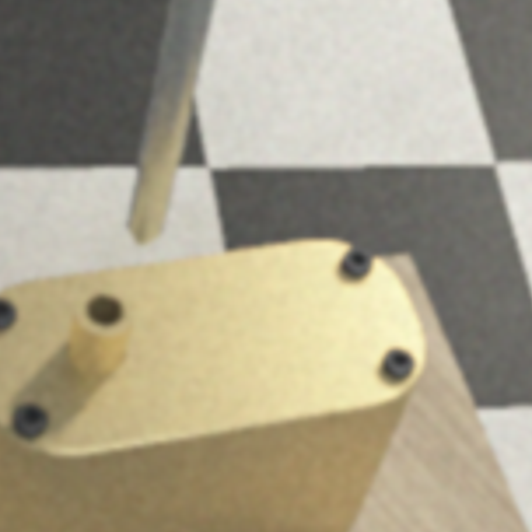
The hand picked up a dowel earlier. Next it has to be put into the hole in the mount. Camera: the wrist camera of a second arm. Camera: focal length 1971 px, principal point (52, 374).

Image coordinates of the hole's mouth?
(104, 310)
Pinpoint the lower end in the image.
(142, 239)
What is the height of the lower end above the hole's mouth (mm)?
10 mm
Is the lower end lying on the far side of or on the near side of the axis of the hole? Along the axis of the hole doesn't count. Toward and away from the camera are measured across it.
Far side
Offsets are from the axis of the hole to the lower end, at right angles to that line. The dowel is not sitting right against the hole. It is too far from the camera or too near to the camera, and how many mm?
Too far from the camera, by 5 mm.
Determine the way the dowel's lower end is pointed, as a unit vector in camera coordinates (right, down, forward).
[-0.10, 0.57, 0.82]
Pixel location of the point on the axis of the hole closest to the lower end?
(113, 264)
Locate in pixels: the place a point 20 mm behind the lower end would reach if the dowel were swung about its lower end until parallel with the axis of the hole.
(165, 133)
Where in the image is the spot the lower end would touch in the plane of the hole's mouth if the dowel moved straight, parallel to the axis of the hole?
(132, 285)
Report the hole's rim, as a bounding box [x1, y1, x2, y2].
[85, 294, 124, 326]
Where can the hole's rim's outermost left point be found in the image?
(85, 306)
